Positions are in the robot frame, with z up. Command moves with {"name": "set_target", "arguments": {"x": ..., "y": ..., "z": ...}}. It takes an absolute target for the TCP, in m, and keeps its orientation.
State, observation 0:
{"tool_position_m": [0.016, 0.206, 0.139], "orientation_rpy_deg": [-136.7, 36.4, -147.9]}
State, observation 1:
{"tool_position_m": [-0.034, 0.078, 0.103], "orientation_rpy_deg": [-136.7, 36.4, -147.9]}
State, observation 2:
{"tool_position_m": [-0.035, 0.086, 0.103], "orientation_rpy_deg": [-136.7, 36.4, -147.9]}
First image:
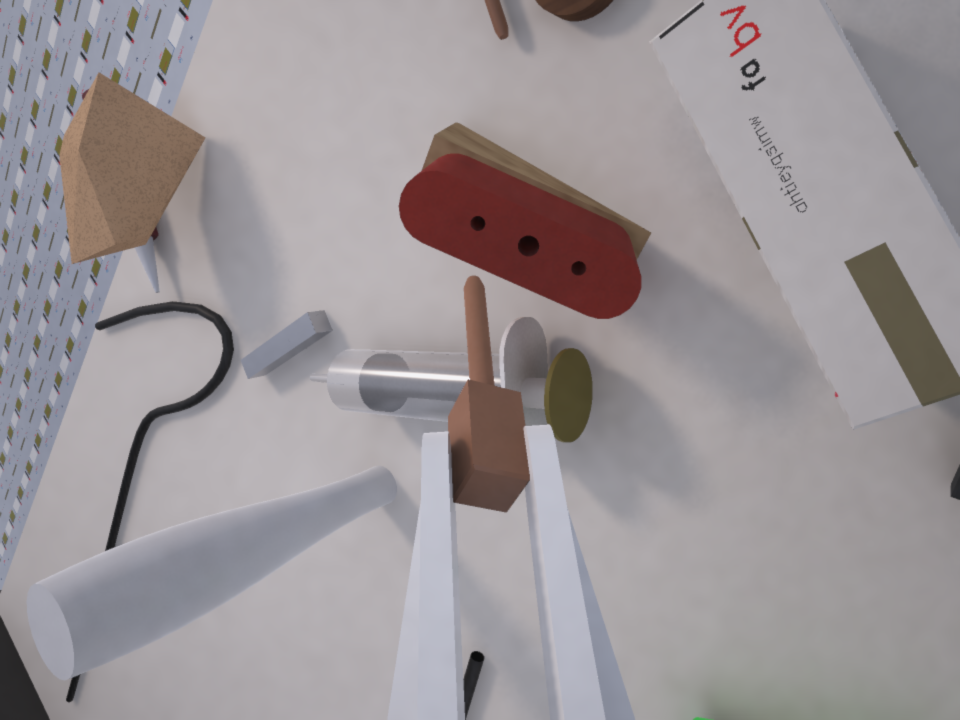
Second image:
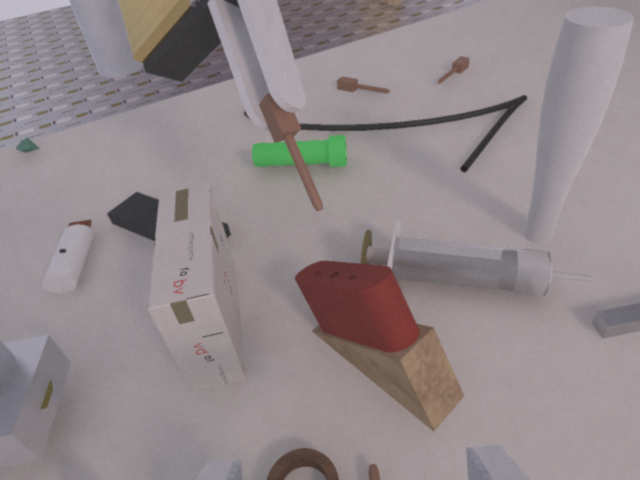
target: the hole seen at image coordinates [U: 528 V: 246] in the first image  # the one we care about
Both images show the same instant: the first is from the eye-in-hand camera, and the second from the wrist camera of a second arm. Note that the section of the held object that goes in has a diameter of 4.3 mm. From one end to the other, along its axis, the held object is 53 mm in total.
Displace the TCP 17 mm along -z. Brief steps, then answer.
Now at [-0.035, 0.086, 0.103]
Move by [0.000, 0.000, -0.017]
x: -0.035 + 0.000 = -0.035
y: 0.086 + 0.000 = 0.086
z: 0.103 - 0.017 = 0.086
Answer: {"name": "set_target", "arguments": {"x": -0.035, "y": 0.086, "z": 0.086}}

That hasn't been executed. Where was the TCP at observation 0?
[0.016, 0.206, 0.139]

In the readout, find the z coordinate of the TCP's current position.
0.103
